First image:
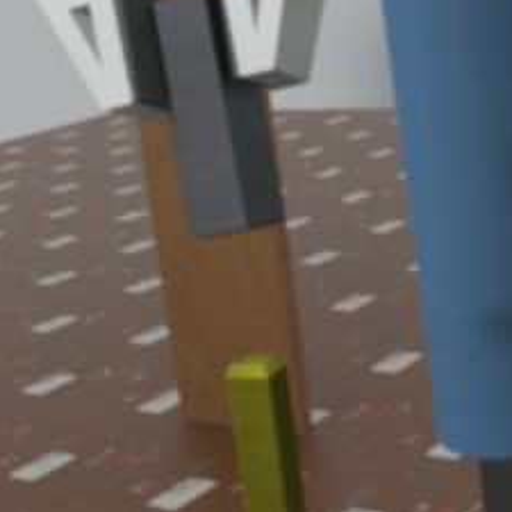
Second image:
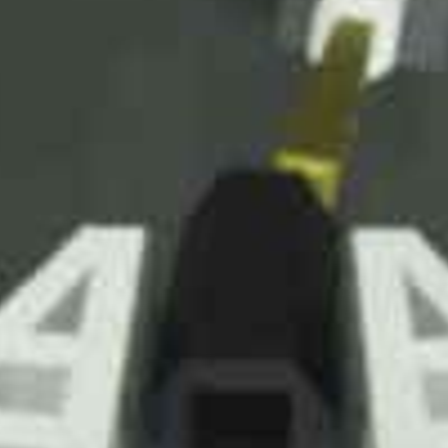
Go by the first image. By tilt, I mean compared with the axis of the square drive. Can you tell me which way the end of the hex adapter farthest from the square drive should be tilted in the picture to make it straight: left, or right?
Right

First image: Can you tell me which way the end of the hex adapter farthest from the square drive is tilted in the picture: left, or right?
Left

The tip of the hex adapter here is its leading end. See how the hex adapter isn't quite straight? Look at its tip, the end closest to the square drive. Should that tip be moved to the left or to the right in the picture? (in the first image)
Left

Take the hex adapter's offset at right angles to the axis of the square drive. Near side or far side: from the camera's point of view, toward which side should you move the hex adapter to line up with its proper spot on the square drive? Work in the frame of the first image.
Far side

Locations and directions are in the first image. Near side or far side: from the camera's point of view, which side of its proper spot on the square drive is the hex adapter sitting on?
Near side

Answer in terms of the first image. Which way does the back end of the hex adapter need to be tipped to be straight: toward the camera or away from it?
The back end needs to be tipped toward the camera.

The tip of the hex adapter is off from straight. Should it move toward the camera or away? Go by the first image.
away
